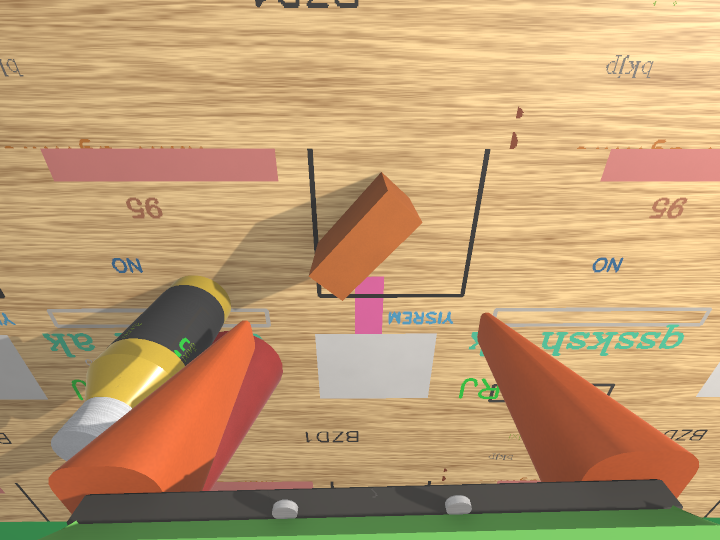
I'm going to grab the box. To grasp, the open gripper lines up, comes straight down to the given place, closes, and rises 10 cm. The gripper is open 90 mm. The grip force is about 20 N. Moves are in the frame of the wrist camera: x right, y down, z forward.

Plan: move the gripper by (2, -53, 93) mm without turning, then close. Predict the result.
It's held firmly, and lifts cleanly.

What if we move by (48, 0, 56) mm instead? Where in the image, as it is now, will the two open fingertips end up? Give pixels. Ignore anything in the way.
(368, 314) and (527, 309)

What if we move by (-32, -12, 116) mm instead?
(261, 287) and (380, 283)
